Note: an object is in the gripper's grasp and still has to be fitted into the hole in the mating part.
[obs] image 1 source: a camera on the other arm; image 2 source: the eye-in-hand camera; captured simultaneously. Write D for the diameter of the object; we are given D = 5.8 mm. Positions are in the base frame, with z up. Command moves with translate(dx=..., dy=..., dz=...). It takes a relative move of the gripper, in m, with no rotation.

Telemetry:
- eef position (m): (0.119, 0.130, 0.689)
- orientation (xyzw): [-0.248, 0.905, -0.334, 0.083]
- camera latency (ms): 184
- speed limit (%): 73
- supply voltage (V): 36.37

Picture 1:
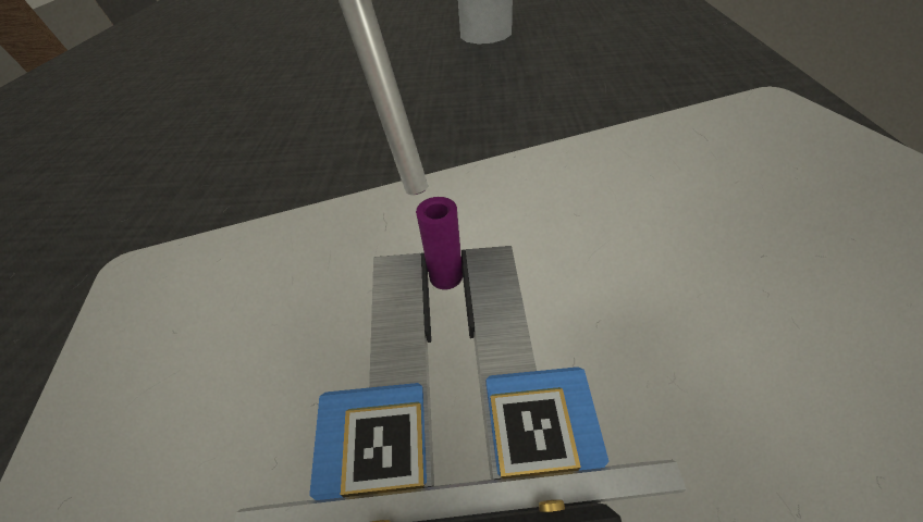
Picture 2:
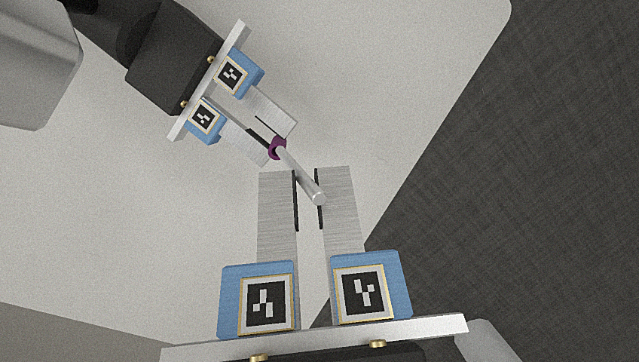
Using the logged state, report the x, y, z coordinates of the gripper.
(0.119, 0.130, 0.689)

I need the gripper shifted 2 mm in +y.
translate(dx=0.000, dy=0.002, dz=0.000)
